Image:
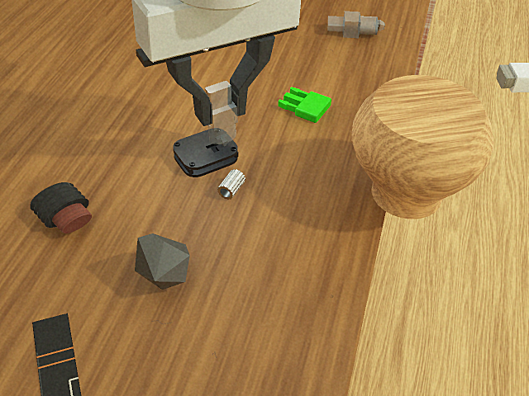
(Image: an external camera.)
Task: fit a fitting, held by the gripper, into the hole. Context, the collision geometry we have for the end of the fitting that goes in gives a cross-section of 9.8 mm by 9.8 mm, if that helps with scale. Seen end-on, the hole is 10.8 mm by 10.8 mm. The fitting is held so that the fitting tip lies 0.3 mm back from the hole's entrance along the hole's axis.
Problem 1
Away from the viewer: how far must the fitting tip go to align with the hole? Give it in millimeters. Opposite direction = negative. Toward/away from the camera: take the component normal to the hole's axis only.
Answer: -4.2

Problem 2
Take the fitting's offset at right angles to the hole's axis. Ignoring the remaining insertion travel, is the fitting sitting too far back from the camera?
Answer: Yes.

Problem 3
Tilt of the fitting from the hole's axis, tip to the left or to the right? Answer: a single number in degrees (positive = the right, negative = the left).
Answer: 3

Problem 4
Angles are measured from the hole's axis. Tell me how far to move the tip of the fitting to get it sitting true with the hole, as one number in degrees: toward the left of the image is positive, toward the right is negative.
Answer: 3°

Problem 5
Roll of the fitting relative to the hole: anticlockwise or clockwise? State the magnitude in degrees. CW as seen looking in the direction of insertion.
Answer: Unclear from this view: probably between 25° clockwise and 6° anticlockwise. I'd look again from closer, or from another side.

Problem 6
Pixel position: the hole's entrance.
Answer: (213, 148)

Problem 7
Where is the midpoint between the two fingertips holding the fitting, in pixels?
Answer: (220, 114)

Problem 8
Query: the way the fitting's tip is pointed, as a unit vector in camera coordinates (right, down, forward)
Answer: [0.02, 0.68, 0.74]

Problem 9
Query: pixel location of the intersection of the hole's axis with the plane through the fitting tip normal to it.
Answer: (213, 147)

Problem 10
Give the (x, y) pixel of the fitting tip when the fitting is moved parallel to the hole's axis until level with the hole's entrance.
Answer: (223, 144)

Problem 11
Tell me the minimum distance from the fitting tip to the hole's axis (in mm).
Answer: 9.2
